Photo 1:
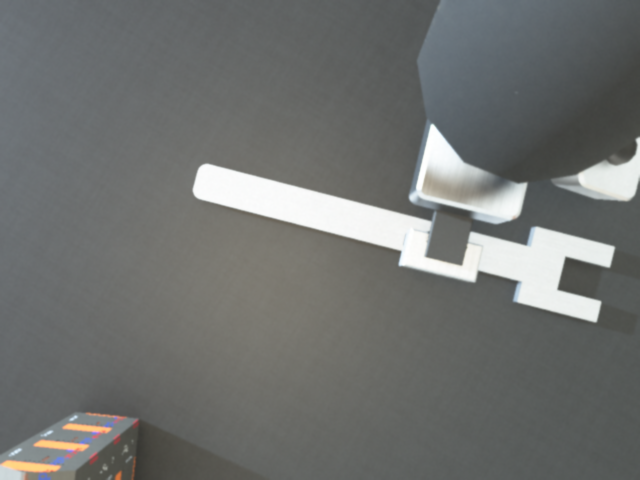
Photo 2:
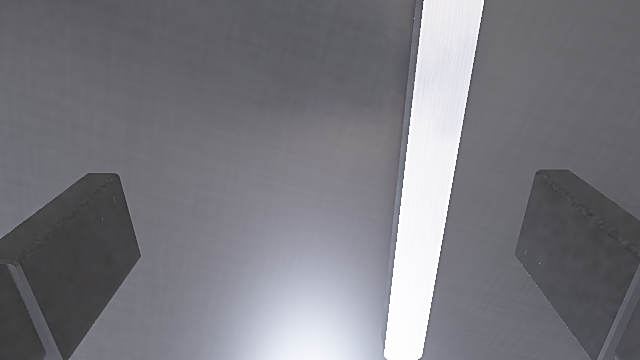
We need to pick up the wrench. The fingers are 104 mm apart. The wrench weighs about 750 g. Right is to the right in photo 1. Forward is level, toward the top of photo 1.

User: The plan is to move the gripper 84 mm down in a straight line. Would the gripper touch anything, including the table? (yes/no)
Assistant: yes
